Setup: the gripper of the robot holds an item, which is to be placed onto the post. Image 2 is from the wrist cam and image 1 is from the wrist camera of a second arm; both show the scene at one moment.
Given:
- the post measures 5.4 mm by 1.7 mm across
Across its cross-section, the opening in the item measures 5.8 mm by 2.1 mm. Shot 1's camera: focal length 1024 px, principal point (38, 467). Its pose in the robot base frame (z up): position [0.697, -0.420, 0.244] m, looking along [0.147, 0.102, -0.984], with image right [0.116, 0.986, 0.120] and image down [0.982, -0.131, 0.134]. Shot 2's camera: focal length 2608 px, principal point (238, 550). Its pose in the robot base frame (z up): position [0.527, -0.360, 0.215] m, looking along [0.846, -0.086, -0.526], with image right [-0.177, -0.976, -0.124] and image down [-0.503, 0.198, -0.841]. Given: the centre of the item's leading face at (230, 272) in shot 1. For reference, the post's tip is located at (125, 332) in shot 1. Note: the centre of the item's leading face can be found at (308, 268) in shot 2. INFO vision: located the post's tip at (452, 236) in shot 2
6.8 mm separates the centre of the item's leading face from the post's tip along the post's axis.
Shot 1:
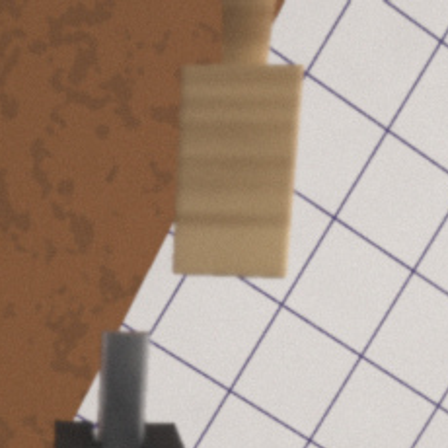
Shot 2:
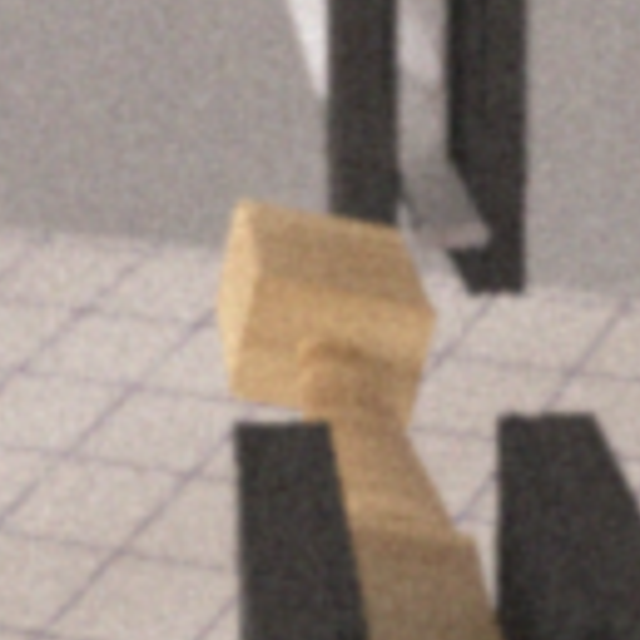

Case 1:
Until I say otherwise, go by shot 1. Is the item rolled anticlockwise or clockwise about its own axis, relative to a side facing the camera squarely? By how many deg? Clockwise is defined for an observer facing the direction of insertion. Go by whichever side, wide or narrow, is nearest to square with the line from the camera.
3° clockwise

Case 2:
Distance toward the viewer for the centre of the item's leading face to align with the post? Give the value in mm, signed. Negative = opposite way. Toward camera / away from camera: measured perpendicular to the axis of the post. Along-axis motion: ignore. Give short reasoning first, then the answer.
Shot 1: leading end at (230, 272), post at (125, 332)
Shot 2: leading end at (308, 268), post at (452, 236)
Let g be the gap along the axis, d the offset away from shot 1's camera, and s the offset to the right in shot 1
s ≈ 11.0 mm
In shot 1 it looks 7.0 mm out along the axis: 0.98 g + 0.18 d - 0.01 s = 7.0
In shot 2 it looks -2.1 mm out along the axis: 0.27 g + 0.82 d - 0.51 s = -2.1
Solving: g = 6.9 mm, d = 2.0 mm
Answer: 2.0

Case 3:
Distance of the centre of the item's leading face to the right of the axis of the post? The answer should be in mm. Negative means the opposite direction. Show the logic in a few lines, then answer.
Leading end at (230, 272), post at (125, 332)
Gap along the axis ≈ 6.8 mm
Pushed straight on, it lands at (225, 334)
Its miss has a component of 99.4 px to the right
Scale that way ≈ 9.05 px/mm
Offset = 99.4 / 9.05 = 11.0 mm
Answer: 11.0

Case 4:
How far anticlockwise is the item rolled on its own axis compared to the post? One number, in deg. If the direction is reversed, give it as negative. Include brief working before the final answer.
Across its leading end, its midline runs from (175, 270) to (286, 274)
Matched to the post, that would run from (175, 271) to (285, 272)
So it's rolled about 14° clockwise
Answer: -14

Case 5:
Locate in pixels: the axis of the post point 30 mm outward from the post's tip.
(141, 40)

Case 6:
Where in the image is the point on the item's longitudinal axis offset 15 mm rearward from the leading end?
(240, 127)

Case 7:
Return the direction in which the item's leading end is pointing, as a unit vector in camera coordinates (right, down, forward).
[-0.01, 0.95, 0.31]

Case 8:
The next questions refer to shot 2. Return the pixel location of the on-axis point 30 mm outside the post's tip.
(504, 353)

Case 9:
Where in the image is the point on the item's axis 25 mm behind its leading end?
(338, 372)

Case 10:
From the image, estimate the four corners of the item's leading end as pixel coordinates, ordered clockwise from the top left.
(238, 196), (402, 229), (375, 339), (214, 307)

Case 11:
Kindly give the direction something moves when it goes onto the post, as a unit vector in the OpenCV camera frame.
[-0.03, -0.36, 0.93]

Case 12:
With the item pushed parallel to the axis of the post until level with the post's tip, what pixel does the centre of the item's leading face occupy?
(302, 244)

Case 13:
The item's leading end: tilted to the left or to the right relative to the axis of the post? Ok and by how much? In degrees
1° left
